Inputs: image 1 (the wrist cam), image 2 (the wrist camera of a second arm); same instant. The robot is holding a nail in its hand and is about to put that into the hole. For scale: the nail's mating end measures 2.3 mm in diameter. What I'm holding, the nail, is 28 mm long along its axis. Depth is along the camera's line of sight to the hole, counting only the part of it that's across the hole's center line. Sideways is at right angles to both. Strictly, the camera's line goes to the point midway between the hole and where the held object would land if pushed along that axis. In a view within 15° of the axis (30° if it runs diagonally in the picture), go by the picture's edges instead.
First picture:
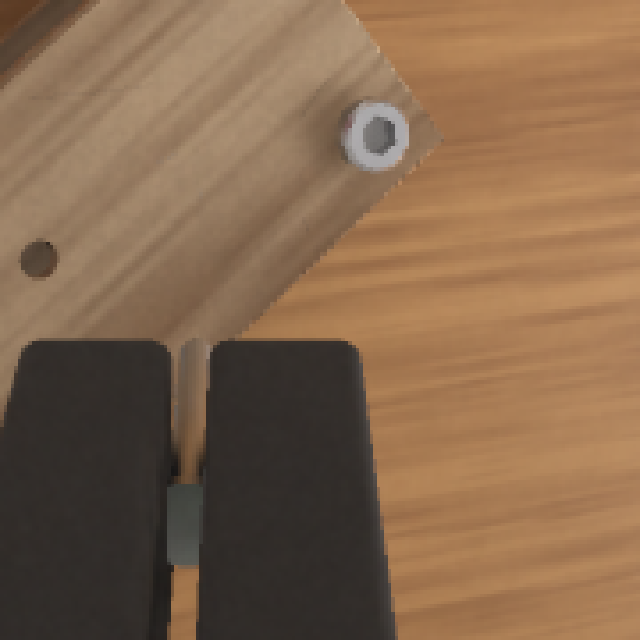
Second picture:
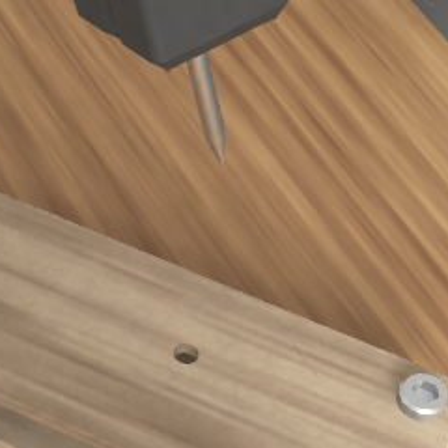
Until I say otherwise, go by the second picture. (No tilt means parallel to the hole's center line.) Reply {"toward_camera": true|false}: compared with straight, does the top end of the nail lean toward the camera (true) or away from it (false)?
{"toward_camera": false}

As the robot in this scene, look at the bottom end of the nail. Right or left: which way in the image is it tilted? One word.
right

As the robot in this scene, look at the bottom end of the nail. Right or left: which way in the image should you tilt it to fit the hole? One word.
left

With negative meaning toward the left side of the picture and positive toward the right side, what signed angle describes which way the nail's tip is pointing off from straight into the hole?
+22°
